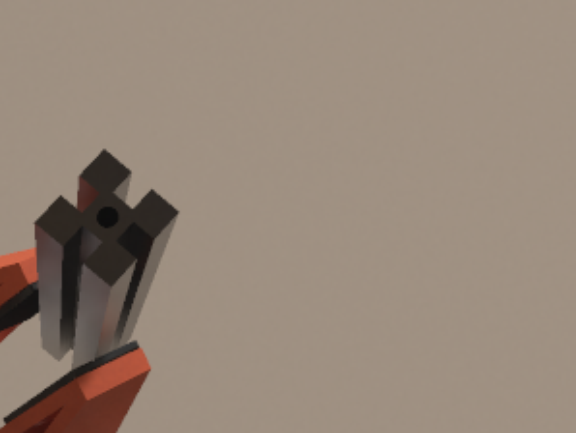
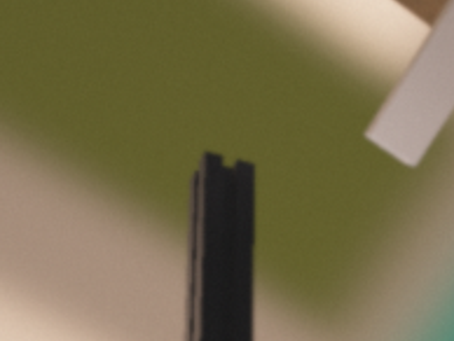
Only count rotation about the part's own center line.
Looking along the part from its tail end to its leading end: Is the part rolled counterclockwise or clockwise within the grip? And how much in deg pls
clockwise, 22°
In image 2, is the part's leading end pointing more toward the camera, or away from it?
away
